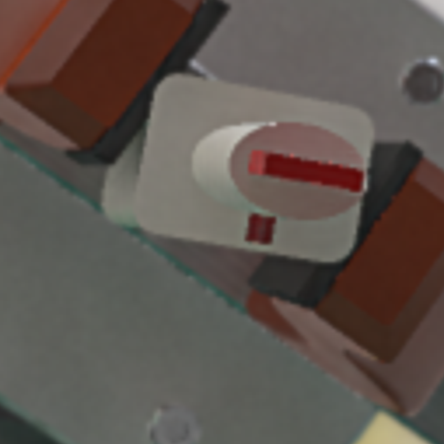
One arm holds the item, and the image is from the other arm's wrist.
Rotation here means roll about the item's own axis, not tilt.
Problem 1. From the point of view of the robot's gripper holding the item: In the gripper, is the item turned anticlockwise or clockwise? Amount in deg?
26° clockwise
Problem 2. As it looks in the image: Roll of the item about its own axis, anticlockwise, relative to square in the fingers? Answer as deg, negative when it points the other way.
26
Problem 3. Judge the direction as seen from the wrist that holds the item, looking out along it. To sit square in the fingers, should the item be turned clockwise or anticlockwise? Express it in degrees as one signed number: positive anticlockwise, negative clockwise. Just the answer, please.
26
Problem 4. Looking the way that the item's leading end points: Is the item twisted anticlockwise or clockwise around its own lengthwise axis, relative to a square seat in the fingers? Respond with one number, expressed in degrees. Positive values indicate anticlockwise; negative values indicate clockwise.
-26
